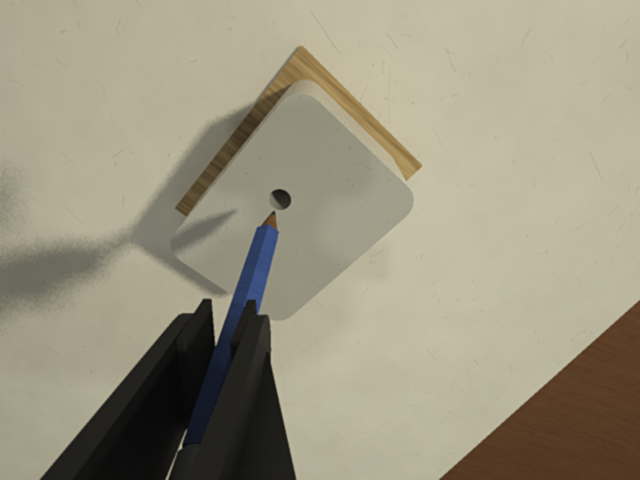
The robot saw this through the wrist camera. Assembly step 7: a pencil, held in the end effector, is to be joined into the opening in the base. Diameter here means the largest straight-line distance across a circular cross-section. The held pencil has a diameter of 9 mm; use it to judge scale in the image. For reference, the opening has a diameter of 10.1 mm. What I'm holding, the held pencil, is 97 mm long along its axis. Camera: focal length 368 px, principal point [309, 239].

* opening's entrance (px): [279, 199]
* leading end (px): [274, 211]
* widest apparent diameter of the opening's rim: 23 px
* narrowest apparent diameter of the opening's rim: 21 px
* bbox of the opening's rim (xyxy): [268, 189, 291, 210]
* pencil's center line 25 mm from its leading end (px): [261, 252]
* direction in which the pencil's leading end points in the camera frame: [0.09, -0.60, 0.79]
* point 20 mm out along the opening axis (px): [275, 219]
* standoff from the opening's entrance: 21.1 mm
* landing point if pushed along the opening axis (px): [279, 190]
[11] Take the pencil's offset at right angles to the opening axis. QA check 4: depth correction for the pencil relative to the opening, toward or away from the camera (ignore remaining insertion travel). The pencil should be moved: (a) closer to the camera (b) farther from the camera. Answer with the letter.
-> b
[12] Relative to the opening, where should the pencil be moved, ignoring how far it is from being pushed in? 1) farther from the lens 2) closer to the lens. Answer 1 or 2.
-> 1
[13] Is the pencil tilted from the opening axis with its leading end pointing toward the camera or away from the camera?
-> toward
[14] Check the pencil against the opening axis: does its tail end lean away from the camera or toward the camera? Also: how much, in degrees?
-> 8.4 degrees away
